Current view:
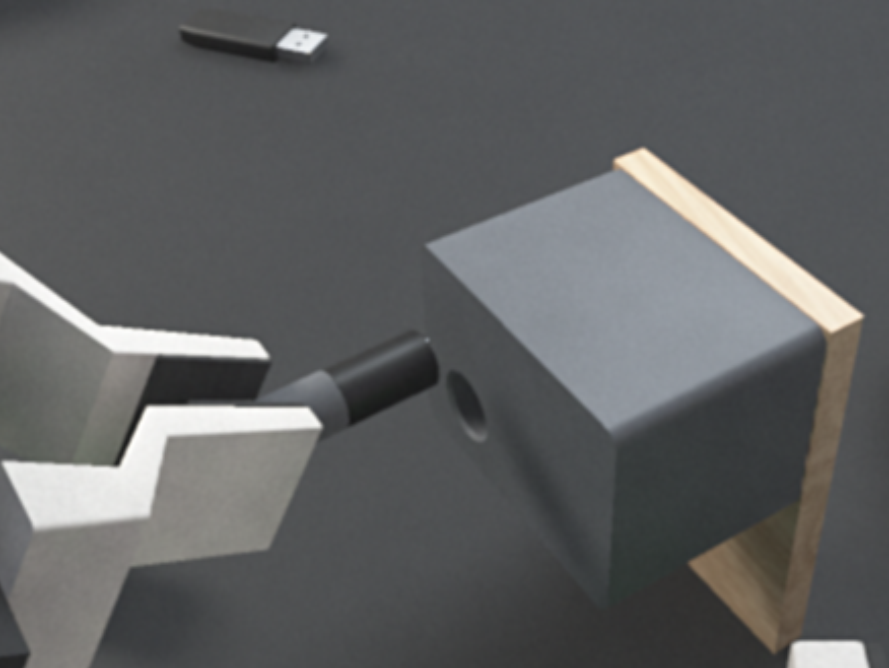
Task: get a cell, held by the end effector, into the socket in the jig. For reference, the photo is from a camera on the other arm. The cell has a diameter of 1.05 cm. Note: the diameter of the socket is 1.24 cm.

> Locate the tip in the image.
(424,357)
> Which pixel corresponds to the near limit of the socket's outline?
(478,401)
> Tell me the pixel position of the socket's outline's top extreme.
(452,374)
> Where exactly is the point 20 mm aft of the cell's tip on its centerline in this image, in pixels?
(322,404)
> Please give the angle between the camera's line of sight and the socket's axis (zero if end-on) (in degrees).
69 deg
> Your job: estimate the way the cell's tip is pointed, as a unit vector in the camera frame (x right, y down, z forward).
[0.79, -0.34, 0.50]
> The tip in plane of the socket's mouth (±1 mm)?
no
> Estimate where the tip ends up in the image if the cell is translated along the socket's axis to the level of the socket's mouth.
(458,342)
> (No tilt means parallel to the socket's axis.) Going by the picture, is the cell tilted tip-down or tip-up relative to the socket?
tip-up
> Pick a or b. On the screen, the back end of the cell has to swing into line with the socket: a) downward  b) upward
b
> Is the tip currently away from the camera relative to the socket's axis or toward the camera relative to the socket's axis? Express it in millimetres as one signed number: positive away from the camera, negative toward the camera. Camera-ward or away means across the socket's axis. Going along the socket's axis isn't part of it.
-8.8
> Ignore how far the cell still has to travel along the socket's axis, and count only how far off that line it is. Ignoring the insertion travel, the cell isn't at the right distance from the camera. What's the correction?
Move it farther from the camera.
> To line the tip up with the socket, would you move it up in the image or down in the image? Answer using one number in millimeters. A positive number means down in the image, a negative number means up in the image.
10.8
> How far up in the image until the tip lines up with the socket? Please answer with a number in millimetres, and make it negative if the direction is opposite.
-10.8
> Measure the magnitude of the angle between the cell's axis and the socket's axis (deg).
4 deg
